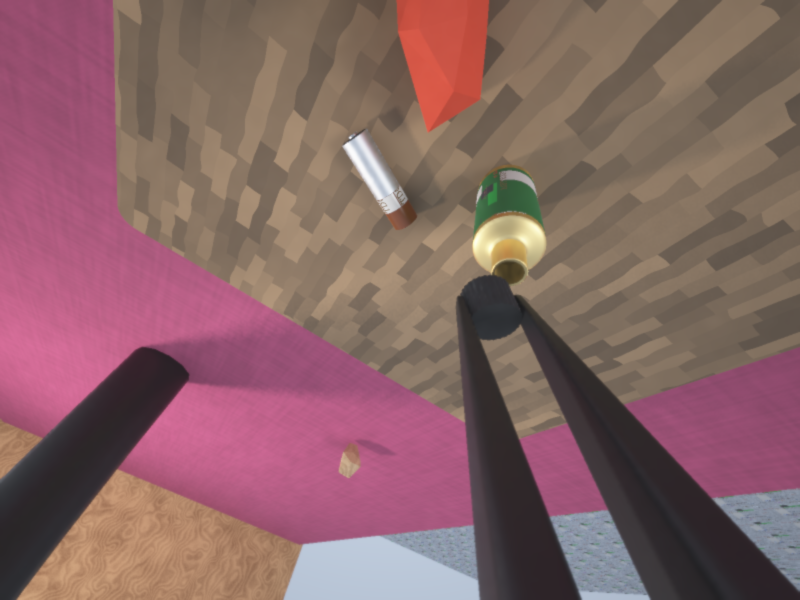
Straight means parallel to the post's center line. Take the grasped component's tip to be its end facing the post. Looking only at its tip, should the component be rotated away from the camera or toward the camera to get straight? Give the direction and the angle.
Away from the camera, 4°

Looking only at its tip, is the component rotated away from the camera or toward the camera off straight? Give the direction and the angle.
Toward the camera, 4°

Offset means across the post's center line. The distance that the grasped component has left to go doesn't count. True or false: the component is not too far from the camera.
False

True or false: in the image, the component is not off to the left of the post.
False

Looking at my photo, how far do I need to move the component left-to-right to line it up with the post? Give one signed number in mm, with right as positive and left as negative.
+8 mm

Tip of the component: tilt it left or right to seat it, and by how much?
Right by 14°
